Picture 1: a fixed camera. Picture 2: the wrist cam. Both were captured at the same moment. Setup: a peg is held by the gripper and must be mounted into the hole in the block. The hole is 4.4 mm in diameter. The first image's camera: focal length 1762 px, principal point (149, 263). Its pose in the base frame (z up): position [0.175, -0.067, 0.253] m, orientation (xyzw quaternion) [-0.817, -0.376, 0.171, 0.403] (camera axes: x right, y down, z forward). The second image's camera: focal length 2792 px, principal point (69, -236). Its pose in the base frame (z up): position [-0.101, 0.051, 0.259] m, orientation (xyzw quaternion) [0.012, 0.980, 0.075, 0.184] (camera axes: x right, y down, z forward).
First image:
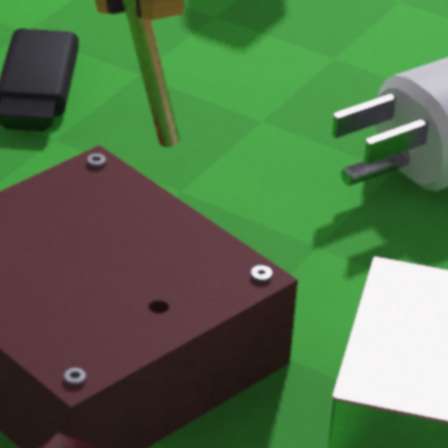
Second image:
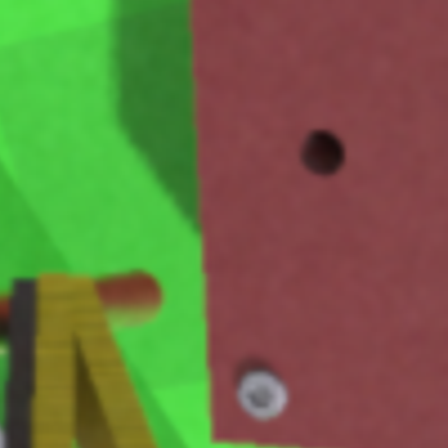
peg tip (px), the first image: (169, 139)
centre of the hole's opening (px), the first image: (158, 306)
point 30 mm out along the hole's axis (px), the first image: (162, 187)
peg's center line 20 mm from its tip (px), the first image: (149, 61)
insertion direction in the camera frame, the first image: [-0.02, 0.79, 0.62]
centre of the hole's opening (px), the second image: (322, 152)
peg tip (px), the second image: (137, 296)
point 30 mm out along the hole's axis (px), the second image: (219, 257)
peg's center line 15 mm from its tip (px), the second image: (68, 308)
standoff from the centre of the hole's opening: 42.9 mm
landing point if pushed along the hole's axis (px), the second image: (297, 141)
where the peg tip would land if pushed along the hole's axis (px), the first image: (162, 314)
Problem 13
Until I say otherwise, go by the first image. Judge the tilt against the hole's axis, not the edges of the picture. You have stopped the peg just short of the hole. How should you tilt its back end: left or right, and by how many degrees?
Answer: Right, 12°
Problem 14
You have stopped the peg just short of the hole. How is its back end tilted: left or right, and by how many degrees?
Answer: Left, 12°
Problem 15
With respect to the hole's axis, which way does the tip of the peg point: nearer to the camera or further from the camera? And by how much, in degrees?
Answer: 10° further
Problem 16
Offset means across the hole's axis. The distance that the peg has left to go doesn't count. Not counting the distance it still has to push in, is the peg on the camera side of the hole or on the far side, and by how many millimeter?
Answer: On the camera side, 2.3 mm.
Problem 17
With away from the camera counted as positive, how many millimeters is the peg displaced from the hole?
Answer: -2.3 mm
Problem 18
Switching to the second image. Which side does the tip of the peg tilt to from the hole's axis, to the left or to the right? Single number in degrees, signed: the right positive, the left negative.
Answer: 0
